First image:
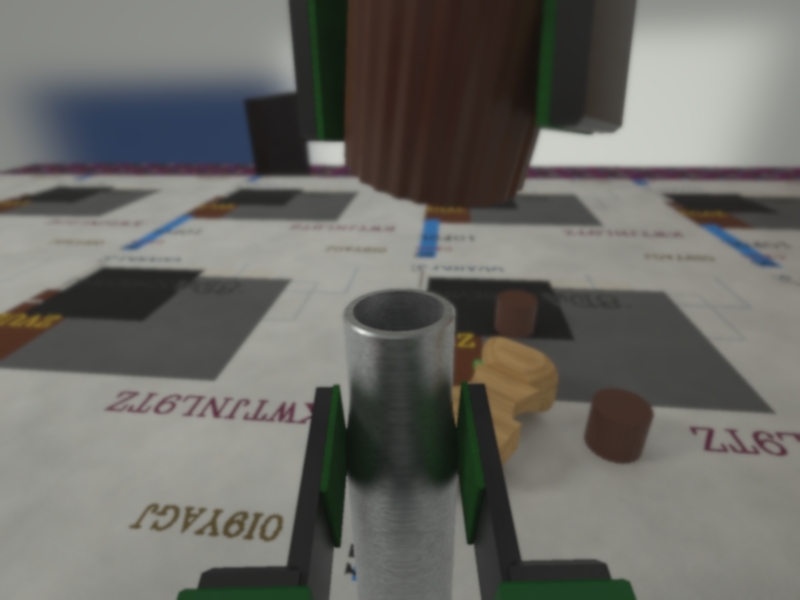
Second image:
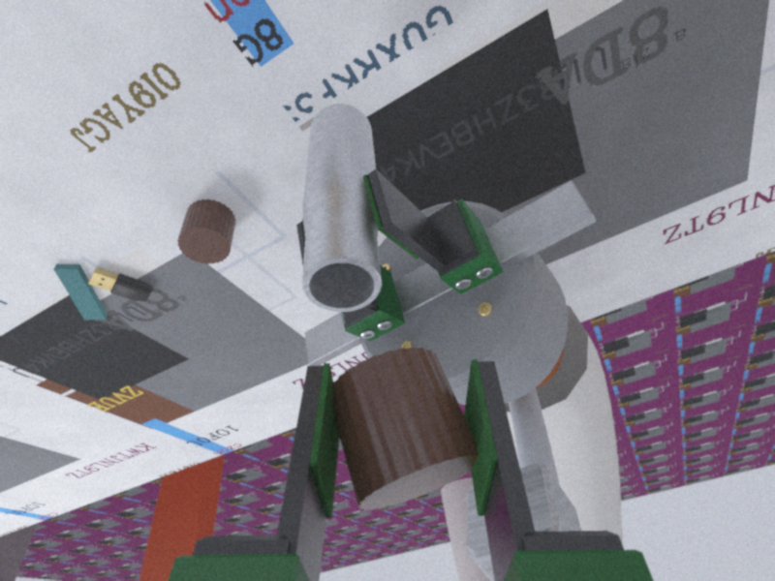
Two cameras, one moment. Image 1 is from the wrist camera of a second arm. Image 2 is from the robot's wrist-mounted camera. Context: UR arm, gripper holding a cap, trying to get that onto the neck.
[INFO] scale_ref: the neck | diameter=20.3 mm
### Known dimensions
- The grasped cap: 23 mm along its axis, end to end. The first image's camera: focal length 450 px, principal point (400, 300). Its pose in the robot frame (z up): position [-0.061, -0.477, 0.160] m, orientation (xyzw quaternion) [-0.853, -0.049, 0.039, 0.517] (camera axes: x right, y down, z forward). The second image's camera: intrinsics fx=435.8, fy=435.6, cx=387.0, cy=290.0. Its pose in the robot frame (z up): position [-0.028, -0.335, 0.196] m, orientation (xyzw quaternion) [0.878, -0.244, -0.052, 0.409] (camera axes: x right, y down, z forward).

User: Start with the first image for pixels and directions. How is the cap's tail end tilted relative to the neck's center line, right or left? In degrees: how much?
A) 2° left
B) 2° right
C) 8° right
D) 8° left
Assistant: C
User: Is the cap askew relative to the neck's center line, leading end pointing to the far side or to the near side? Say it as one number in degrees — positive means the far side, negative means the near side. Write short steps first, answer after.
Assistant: If it were straight, the cap would be seen about 82° from end-on
It's seen about 68° from end-on
Its tail end leans 82 - 68 = 14° to the near side, so its leading end points to the far side
Answer: +14
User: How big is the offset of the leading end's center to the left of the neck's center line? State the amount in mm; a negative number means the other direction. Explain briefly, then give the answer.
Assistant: Leading end at (434, 164), neck at (398, 309)
Gap along the axis ≈ 26.2 mm
Pushed straight on, it lands at (432, 329)
Its miss has a component of 33.2 px right
Scale that way ≈ 5.78 px/mm
Offset = 33.2 / 5.78 = 5.7 mm
Answer: -5.7
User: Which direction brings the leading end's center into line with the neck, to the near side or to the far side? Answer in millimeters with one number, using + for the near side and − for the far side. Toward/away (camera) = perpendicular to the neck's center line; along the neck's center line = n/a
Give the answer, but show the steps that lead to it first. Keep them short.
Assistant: The first image: leading end at (434, 164), neck at (398, 309)
The second image: leading end at (384, 379), neck at (342, 286)
Let g be the gap along the axis, d the offset away from the first image's camera, and s the offset to the right in the first image
s ≈ 5.7 mm
In the first image it looks 20.3 mm out along the axis: 0.9 g + 0.43 d - 0.02 s = 20.3
In the second image it looks 20.4 mm out along the axis: 0.71 g - 0.55 d - 0.43 s = 20.4
Solving: g = 26.3 mm, d = -7.6 mm
Answer: -7.6
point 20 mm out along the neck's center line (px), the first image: (396, 198)
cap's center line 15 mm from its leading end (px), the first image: (453, 44)
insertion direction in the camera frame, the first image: [0.02, 0.91, 0.42]
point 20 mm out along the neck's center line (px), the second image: (342, 350)
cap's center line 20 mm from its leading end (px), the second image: (417, 469)
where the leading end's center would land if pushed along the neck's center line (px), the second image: (377, 293)
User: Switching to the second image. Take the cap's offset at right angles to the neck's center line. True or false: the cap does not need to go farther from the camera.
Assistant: True
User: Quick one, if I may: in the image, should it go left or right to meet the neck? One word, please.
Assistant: left
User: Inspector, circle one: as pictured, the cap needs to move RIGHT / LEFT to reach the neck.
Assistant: Left
